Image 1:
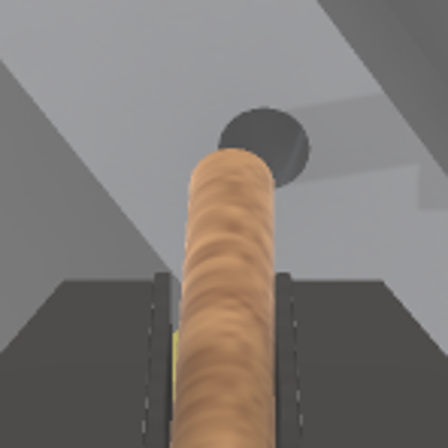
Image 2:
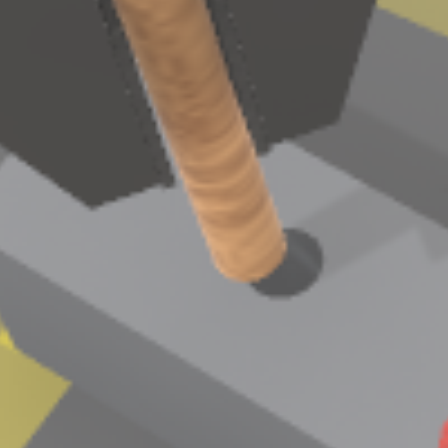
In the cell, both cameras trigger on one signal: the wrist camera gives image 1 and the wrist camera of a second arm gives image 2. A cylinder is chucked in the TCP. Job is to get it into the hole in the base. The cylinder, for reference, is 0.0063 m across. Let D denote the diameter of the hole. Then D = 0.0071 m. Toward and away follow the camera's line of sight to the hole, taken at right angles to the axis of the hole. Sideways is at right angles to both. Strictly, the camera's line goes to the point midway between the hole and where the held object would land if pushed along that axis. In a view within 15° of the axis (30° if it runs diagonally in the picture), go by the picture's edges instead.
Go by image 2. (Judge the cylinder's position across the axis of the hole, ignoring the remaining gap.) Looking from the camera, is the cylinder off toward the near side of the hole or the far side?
Near side
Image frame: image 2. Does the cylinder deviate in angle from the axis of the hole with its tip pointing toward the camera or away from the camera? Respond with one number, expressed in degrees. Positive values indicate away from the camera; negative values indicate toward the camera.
-0.4
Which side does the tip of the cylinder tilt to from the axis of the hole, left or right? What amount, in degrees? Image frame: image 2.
Right, 0.6°
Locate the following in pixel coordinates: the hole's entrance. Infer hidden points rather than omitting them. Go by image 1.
(263, 149)
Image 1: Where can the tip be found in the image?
(231, 186)
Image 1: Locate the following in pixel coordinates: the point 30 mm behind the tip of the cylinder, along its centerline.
(224, 409)
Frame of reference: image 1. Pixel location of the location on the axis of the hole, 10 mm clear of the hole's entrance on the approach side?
(265, 210)
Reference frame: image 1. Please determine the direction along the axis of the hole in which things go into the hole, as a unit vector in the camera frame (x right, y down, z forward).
[0.01, -0.34, 0.94]
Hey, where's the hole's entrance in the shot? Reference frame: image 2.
(283, 263)
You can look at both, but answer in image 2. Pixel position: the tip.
(249, 249)
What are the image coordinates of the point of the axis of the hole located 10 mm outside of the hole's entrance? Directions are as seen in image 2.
(264, 203)
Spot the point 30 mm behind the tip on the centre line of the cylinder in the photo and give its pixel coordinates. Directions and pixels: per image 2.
(177, 50)
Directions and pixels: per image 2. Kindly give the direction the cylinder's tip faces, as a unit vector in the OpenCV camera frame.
[0.05, 0.62, 0.79]
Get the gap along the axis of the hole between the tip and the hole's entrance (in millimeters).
5.0 mm
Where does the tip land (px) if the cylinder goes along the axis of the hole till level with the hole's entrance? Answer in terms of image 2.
(259, 278)
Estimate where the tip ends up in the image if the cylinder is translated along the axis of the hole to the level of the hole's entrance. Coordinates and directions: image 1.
(232, 156)
